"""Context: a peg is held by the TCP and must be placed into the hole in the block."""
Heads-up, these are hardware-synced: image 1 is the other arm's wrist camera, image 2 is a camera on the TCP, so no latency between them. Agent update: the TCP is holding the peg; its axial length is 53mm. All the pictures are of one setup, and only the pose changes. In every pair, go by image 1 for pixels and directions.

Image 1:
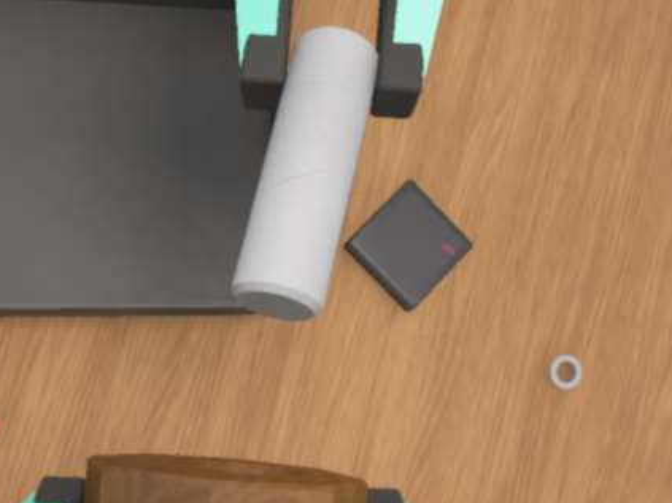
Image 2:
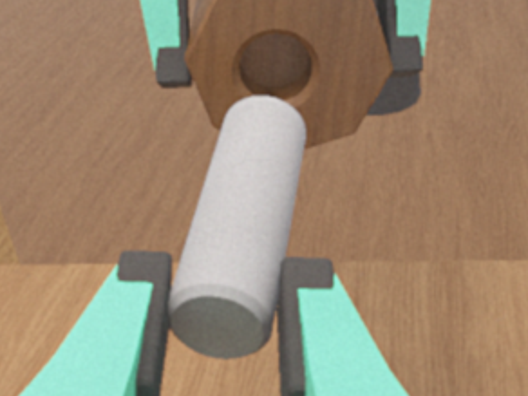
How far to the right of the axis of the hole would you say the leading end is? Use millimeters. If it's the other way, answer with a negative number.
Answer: +3

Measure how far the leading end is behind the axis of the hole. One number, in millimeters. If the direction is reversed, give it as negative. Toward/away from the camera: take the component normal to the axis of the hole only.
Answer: +1
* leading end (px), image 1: [274, 306]
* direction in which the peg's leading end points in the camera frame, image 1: [-0.24, 0.95, -0.20]

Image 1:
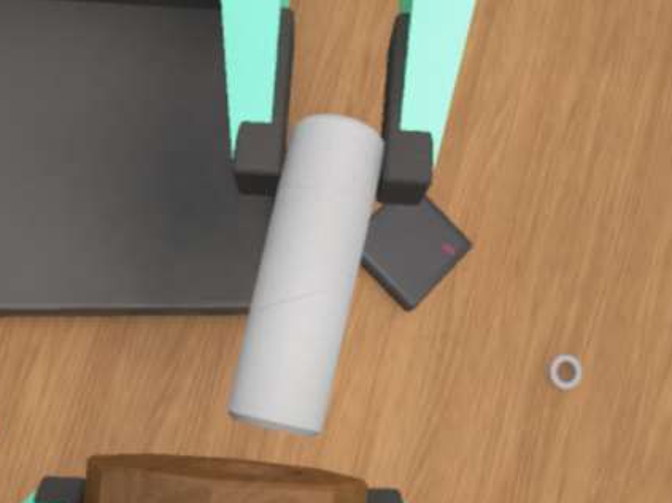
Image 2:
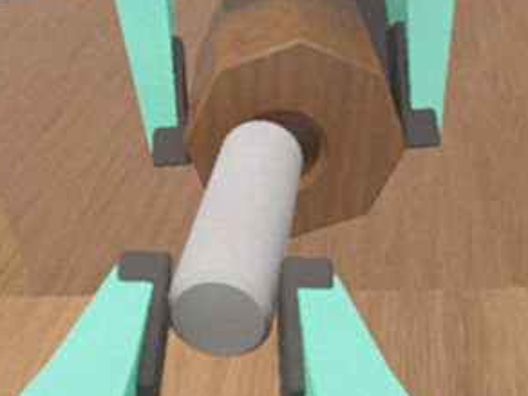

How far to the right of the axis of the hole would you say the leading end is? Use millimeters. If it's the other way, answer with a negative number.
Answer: +4

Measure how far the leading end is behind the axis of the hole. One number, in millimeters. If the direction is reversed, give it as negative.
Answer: -3
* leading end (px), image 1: [272, 428]
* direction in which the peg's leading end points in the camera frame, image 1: [-0.22, 0.97, -0.04]
